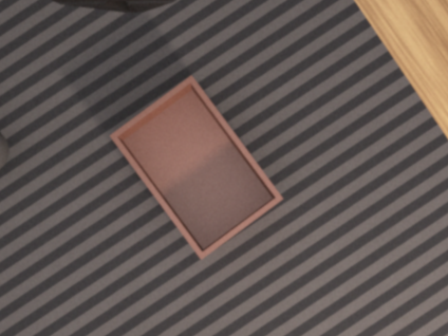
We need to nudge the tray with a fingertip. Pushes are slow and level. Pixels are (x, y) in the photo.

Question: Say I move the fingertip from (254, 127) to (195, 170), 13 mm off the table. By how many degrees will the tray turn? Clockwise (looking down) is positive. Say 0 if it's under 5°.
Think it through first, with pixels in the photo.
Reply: In the photo, it goes mostly left.
The center of mass is at (197, 168).
The push's line passes through the center of mass.
Pushing left, through the center of mass, slides it with almost no turn.
Answer: 0
